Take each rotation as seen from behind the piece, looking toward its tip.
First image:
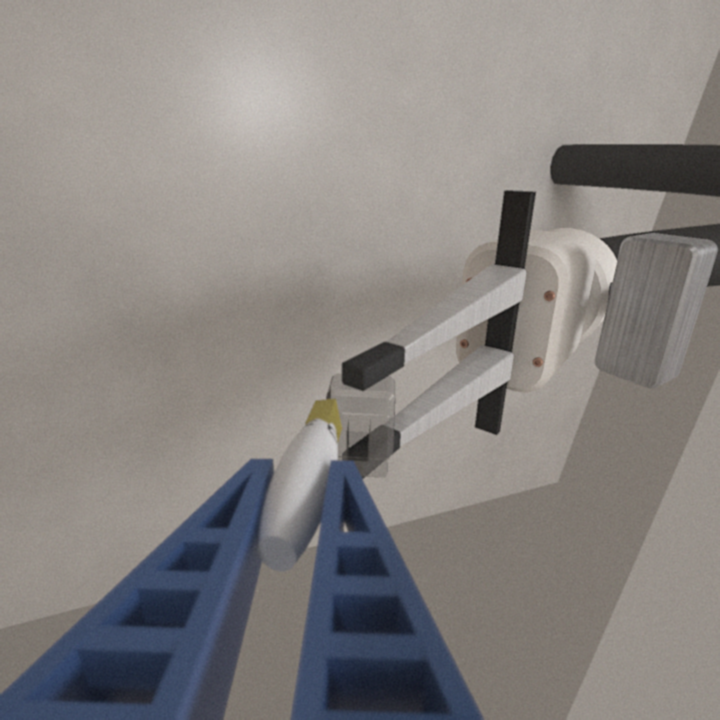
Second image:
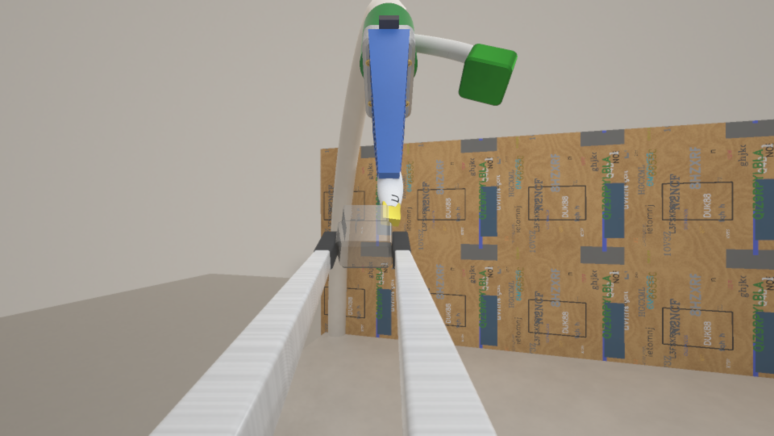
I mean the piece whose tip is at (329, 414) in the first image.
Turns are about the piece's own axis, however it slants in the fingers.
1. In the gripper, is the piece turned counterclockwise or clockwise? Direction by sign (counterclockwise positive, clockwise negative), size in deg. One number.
10

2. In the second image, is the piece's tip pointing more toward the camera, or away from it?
Toward

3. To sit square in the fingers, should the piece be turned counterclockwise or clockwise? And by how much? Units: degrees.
Clockwise, 10°
